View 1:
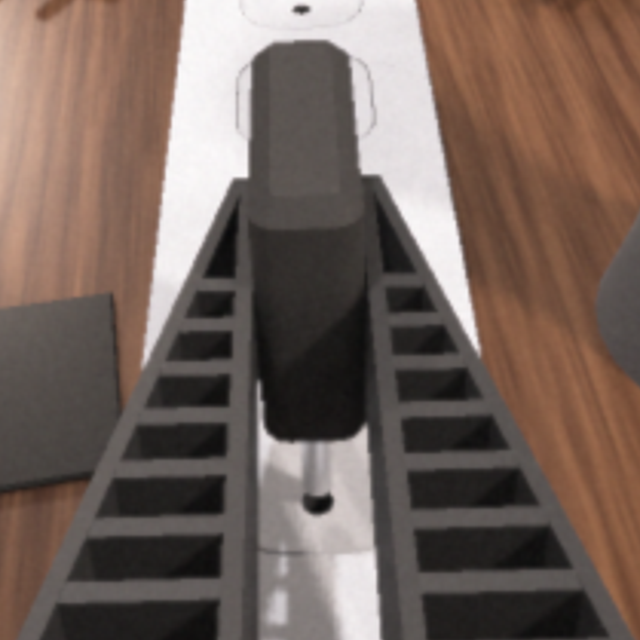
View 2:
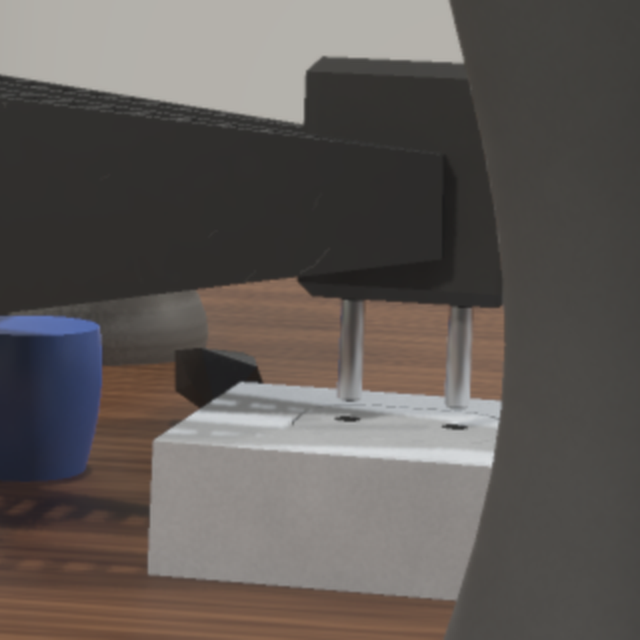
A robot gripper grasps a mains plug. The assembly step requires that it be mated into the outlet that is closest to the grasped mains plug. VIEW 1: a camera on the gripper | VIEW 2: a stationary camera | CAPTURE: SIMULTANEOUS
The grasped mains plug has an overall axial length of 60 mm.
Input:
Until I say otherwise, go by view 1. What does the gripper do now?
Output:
It's lined up and straight, so slide it straight in.
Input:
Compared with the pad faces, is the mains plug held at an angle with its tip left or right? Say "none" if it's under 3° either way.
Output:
none
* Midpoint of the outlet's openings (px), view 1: (316, 448)
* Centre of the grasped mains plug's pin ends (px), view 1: (315, 432)
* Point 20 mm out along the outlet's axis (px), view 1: (312, 355)
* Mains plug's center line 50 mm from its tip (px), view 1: (304, 172)
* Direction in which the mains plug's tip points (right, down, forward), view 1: [0.03, 0.84, 0.55]
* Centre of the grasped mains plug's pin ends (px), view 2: (402, 403)
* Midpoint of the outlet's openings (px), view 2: (400, 422)
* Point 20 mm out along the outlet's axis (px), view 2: (406, 309)
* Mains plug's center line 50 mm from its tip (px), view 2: (416, 117)
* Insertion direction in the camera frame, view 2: [-0.05, 1.00, 0.05]
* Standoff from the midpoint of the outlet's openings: 3.4 mm
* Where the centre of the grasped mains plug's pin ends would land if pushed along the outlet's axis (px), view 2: (401, 423)
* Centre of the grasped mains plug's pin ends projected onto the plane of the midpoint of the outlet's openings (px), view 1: (316, 448)
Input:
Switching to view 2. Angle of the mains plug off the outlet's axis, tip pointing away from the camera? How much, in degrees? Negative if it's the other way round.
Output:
0
